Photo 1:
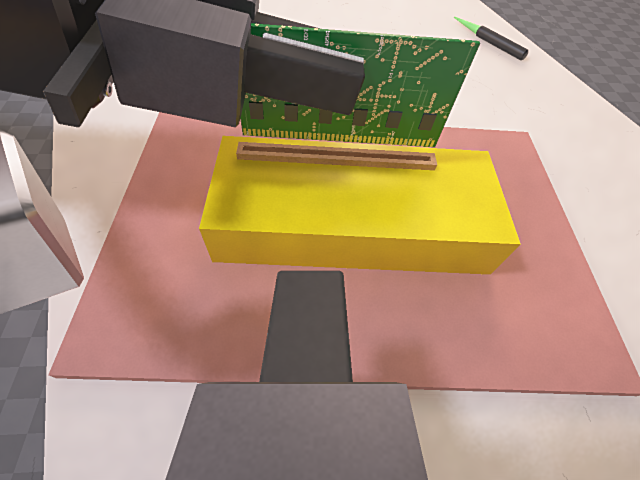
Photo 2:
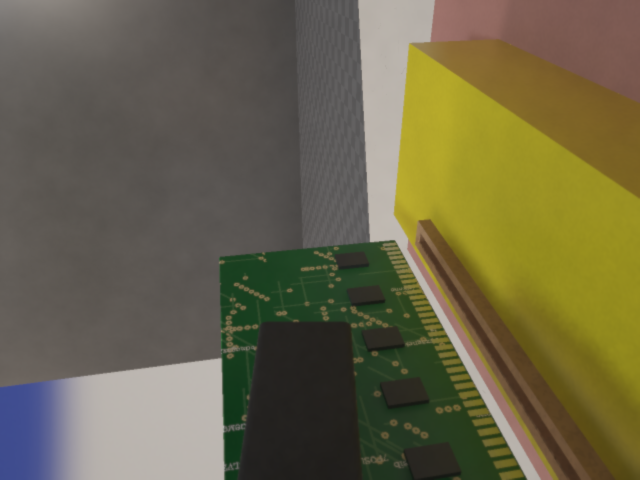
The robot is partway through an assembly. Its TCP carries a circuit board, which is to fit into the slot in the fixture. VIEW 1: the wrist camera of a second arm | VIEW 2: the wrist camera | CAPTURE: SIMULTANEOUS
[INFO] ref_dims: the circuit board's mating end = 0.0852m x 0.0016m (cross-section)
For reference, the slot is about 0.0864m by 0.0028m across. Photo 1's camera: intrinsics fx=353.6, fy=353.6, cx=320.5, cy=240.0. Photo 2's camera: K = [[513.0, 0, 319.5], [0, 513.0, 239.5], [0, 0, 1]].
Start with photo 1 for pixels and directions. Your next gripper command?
Move the circuit board 0.5 mm toward the viewer. Then slide it straight in.
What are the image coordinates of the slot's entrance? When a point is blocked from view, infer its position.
[337, 153]
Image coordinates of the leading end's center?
[340, 140]
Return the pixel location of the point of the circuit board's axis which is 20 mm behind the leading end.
[345, 101]
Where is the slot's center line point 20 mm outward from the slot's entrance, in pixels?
[342, 116]
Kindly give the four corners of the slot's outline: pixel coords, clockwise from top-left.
[245, 145], [428, 156], [429, 160], [244, 150]
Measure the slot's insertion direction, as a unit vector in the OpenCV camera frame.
[-0.06, 0.55, 0.83]
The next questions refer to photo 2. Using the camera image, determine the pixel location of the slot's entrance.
[493, 352]
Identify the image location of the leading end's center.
[458, 358]
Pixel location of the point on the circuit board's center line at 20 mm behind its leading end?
[360, 371]
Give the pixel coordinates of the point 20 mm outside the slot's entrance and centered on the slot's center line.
[396, 366]
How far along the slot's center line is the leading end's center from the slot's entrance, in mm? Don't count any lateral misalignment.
7.0 mm
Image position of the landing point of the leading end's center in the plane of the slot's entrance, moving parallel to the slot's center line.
[492, 353]
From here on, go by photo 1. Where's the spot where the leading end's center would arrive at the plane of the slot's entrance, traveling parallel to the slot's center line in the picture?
[338, 152]
